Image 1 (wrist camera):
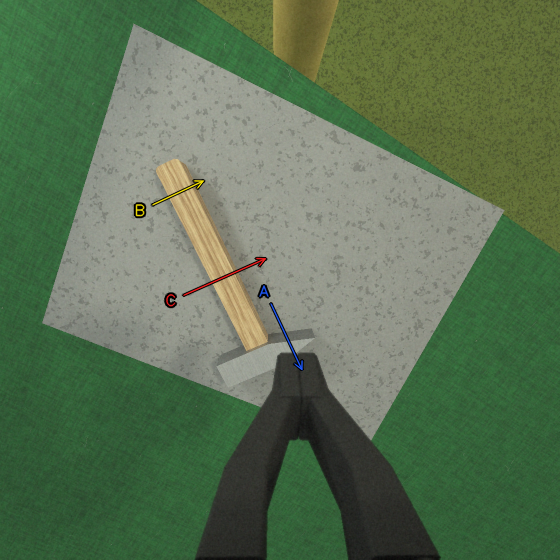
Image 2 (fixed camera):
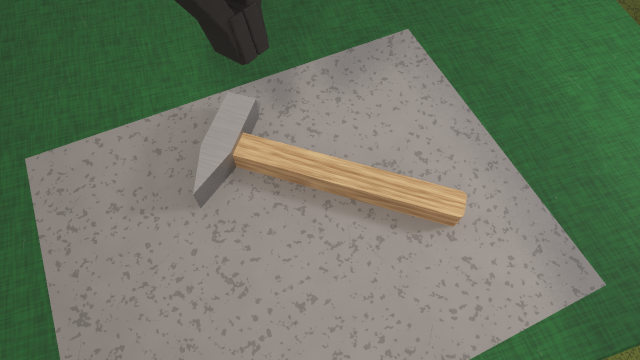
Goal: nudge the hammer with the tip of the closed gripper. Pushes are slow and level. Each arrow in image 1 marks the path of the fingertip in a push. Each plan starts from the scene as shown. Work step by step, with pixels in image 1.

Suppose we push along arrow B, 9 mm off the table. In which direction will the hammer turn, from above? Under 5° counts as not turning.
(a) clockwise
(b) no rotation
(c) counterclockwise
Center of mass: (255, 345)
Path: (152, 204) to (203, 181)
Looking along the push, its line passes 177 mm left of the center of mass.
Pushing on the left turns it clockwise.
Answer: a

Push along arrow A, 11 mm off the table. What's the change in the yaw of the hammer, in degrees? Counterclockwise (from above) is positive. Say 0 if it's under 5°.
Center of mass: (255, 345)
Path: (270, 303) to (301, 369)
Looking along the push, its line passes 35 mm left of the center of mass.
Pushing on the left turns it clockwise.
Answer: -49
